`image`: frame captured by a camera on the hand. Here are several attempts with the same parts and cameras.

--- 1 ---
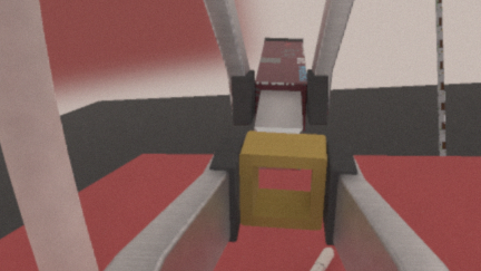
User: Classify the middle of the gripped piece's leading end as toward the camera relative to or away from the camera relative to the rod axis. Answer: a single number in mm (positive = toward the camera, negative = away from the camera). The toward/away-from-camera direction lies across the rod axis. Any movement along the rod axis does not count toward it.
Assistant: 0

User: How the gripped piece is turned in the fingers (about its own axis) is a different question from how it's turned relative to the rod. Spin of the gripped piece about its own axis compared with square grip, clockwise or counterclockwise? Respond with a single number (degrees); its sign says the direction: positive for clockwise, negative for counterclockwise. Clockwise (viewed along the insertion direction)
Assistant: 0

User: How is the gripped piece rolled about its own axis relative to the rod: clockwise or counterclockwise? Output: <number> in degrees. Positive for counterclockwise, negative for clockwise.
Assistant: 0

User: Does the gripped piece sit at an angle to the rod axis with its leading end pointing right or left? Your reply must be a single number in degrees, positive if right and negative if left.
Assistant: 3
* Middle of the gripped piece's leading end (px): [285, 167]
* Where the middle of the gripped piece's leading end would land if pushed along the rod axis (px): [285, 153]
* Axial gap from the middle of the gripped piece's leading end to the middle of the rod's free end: 10 mm

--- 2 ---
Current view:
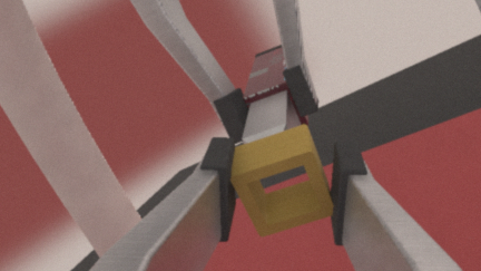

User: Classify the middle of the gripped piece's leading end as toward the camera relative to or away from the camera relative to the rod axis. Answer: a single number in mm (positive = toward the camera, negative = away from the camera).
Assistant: 1

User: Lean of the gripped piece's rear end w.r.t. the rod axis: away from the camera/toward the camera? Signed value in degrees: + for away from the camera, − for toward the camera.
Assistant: 7

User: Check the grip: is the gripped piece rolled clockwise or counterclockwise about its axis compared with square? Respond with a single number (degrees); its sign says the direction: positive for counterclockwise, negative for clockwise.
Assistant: 21

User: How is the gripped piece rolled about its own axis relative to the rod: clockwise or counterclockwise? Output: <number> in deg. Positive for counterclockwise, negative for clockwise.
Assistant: -2

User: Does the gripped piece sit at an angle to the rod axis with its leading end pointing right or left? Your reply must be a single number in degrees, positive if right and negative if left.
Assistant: -5
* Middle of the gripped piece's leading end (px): [281, 166]
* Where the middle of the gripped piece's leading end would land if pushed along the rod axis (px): [282, 152]
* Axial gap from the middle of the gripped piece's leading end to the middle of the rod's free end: 11 mm

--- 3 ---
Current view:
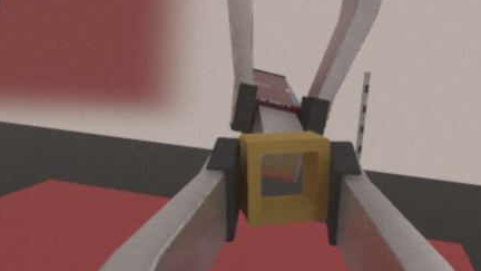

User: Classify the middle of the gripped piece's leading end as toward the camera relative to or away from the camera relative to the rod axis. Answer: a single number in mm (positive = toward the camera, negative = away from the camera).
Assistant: 1

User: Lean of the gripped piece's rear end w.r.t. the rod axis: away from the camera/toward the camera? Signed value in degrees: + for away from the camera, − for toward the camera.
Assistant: -7

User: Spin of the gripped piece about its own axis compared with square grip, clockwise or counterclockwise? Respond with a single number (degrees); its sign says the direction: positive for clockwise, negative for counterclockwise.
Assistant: -2

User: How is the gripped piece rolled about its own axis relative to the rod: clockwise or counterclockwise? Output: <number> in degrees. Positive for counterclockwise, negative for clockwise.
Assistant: 14

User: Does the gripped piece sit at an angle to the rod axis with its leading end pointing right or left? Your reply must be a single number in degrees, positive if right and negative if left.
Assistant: -11
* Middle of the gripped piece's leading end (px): [277, 170]
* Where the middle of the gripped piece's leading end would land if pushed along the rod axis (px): [274, 157]
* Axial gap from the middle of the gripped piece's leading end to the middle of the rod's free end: 12 mm
